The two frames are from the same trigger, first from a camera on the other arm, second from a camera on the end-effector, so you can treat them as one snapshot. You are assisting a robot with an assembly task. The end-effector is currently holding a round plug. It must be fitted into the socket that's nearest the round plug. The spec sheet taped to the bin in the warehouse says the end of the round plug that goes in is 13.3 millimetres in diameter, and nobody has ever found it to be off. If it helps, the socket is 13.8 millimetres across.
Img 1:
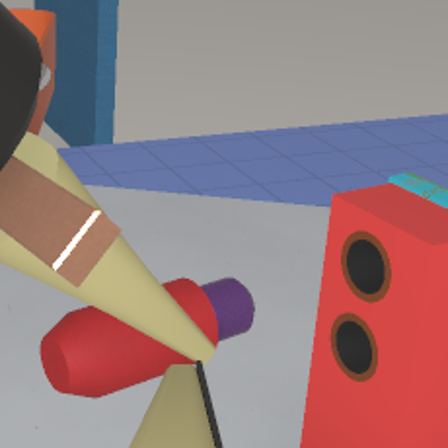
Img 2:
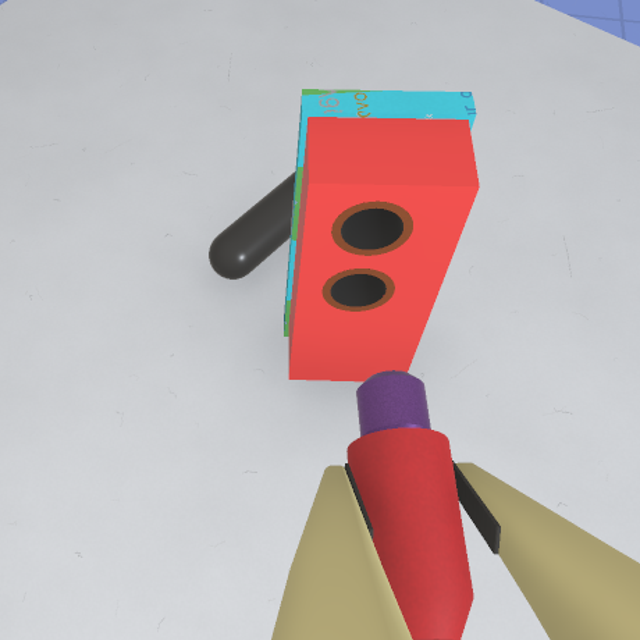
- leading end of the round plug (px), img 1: (241, 302)
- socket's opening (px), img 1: (365, 266)
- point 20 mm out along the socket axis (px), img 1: (300, 281)
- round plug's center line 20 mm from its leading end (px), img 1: (170, 326)
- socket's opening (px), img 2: (372, 229)
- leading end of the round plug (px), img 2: (389, 381)
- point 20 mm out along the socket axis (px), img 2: (376, 303)
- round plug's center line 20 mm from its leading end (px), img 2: (401, 477)
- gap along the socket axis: 38.0 mm
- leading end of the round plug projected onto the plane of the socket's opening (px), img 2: (378, 232)
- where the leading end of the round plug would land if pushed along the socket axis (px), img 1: (369, 272)
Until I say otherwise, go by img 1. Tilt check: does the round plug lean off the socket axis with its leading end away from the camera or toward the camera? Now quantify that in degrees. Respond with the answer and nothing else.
1° away
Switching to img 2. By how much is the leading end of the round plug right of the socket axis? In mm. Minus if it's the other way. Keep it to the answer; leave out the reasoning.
1.4
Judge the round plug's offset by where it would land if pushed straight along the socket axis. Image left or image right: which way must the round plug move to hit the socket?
Image left
